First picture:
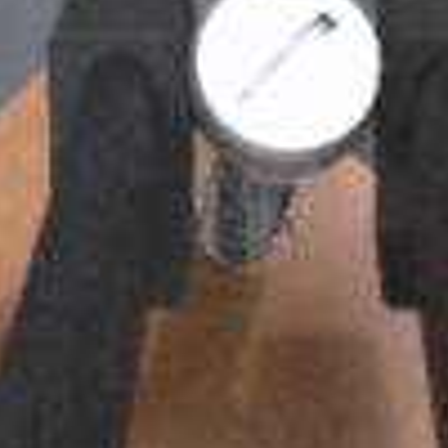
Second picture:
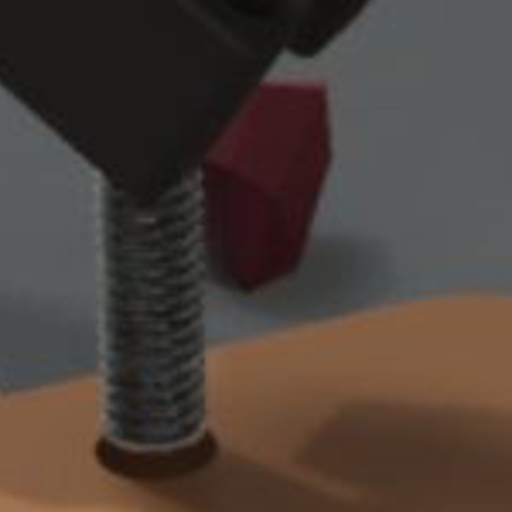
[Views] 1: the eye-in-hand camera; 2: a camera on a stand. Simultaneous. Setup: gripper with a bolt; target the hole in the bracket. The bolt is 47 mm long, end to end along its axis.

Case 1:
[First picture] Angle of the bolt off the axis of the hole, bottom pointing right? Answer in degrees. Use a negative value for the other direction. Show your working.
Bottom at [237, 227]
30 mm back along its center line: [267, 129]
If it were straight, that would be at [231, 127]
The difference has a component of 36.2 px right
At about 12.14 px/mm, that's 36.2 / 12.14 = 3.0 mm
Its top leans asin(3.0 / 30) = 6° that way, so its bottom points left
Answer: -6
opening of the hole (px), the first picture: [245, 230]
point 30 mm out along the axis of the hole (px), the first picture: [240, 132]
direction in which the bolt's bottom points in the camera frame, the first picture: [-0.11, 0.34, 0.93]
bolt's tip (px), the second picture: [153, 431]
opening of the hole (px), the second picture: [156, 448]
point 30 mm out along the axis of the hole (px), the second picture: [127, 76]
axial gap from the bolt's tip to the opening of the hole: 1.8 mm
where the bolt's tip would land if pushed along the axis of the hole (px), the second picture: [154, 453]
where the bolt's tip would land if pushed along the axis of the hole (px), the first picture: [237, 232]
